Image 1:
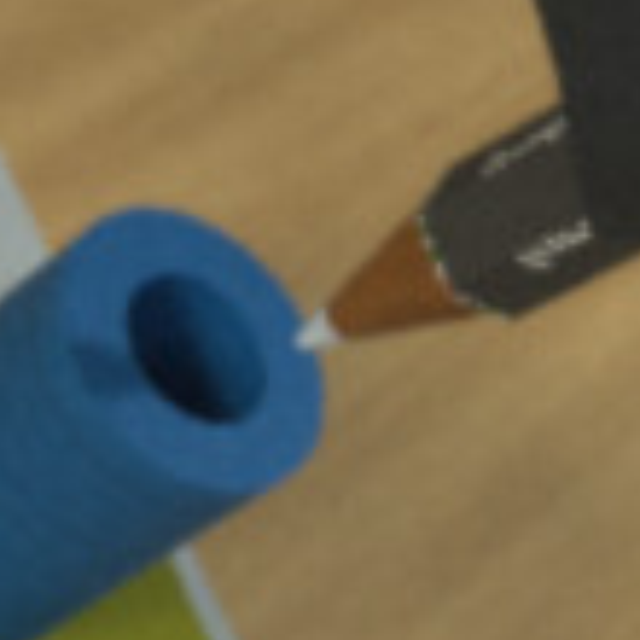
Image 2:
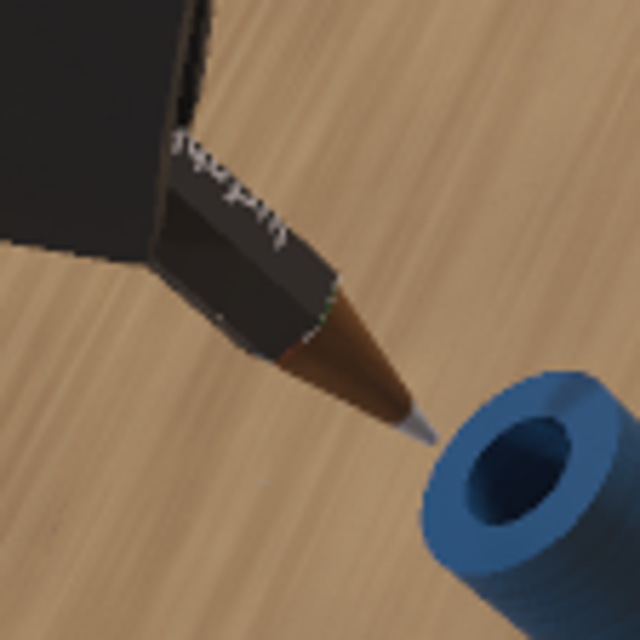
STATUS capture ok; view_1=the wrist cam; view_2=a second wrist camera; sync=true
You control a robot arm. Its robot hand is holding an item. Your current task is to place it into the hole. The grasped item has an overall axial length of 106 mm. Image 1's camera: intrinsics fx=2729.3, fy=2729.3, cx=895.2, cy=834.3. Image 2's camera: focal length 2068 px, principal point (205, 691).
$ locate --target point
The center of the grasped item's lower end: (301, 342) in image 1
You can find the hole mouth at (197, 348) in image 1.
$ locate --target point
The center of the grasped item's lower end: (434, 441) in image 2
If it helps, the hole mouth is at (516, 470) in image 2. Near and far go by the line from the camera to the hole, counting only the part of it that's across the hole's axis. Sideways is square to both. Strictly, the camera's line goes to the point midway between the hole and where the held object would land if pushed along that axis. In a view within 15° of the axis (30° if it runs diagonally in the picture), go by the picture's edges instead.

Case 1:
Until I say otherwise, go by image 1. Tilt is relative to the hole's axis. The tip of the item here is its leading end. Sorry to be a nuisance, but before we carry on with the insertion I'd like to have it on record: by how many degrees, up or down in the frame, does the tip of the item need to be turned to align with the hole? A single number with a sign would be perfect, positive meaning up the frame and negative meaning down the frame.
-4°
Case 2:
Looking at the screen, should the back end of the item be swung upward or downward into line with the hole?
upward
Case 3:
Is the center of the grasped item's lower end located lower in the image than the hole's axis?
yes
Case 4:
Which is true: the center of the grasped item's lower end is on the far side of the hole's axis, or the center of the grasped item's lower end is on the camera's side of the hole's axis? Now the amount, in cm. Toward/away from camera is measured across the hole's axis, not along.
0.13 cm to the far side
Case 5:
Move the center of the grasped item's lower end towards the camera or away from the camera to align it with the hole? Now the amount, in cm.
0.13 cm towards
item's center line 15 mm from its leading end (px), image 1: (458, 256)
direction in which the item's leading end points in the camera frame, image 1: [-0.75, 0.23, 0.62]
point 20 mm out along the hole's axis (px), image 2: (364, 331)
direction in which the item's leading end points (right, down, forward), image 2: [0.69, 0.51, 0.51]
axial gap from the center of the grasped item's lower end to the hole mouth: 0.64 cm
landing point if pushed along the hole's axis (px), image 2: (481, 483)
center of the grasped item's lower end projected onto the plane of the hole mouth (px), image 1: (241, 383)
